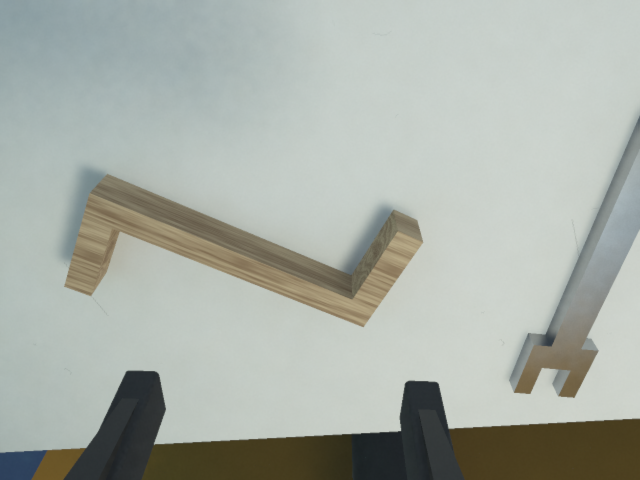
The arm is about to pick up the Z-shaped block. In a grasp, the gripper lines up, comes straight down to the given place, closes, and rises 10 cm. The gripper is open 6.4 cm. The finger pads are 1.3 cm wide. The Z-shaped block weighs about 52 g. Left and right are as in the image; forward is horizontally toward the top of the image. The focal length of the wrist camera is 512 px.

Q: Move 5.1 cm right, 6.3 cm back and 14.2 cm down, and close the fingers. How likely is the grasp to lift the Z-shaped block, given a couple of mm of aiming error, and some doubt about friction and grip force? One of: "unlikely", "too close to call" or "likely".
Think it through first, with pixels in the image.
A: Open fingertips: [341, 274] and [454, 278]
Their height above the table: 0.7 cm
Way in: a finger hits the Z-shaped block at [326, 300].
Answer: unlikely

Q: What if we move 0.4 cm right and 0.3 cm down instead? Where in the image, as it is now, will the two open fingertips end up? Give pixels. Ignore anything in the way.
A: [181, 382] and [415, 390]

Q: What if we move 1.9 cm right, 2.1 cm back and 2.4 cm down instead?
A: [250, 380] and [445, 388]

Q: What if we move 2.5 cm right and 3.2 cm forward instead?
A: [247, 299] and [520, 309]

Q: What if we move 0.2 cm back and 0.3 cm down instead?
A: [168, 387] and [401, 396]

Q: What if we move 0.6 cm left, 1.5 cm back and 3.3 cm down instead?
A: [181, 345] and [370, 352]

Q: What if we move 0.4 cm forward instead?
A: [160, 380] and [403, 389]

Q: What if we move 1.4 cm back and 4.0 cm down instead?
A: [202, 329] and [385, 335]
